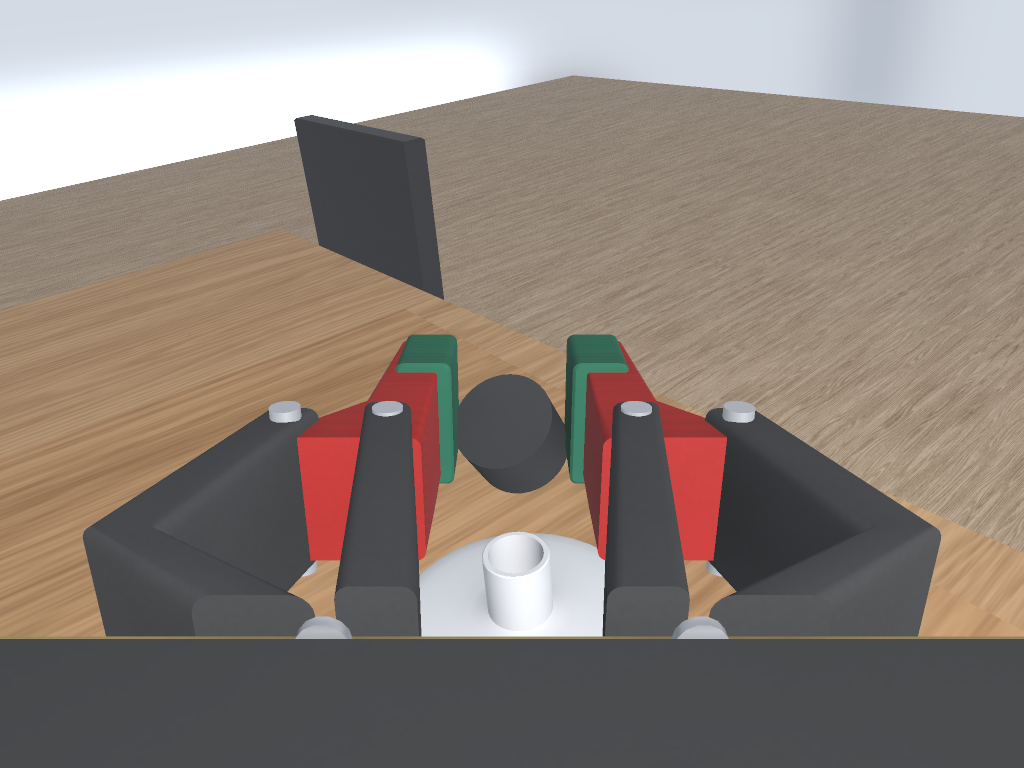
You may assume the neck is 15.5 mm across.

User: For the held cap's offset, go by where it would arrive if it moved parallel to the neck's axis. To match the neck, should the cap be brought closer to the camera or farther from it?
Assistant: Farther
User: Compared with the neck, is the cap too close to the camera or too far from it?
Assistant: Too close
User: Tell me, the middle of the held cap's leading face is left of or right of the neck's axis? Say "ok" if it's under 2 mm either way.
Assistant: right
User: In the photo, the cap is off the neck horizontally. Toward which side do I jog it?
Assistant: The left side
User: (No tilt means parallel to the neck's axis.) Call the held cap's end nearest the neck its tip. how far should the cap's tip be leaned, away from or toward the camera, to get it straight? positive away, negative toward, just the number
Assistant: -30.7°
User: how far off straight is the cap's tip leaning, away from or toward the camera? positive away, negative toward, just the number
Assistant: +30.7°
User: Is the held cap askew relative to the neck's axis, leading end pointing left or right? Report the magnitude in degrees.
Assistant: right, 15.3°
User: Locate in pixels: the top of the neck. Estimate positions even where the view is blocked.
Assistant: [515, 553]
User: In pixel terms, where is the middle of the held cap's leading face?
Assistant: [522, 448]
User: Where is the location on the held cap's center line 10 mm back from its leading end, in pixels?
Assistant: [508, 428]
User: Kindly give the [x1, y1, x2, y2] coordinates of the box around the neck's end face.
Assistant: [481, 530, 549, 577]
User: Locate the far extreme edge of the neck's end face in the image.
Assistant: [514, 531]
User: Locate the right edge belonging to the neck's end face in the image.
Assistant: [549, 550]
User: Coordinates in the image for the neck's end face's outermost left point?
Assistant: [481, 556]
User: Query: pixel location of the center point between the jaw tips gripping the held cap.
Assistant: [511, 390]
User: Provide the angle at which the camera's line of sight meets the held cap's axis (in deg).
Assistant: 28.7°
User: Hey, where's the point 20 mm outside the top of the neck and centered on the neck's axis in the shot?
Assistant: [509, 482]
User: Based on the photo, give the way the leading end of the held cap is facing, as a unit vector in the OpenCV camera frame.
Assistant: [0.30, 0.46, 0.84]
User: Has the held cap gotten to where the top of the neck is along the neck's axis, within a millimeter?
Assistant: no
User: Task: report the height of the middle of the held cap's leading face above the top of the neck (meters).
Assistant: 0.029 m
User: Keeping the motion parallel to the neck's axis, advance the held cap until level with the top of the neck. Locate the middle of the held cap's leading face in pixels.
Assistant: [530, 554]
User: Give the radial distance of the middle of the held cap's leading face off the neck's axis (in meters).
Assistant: 0.003 m
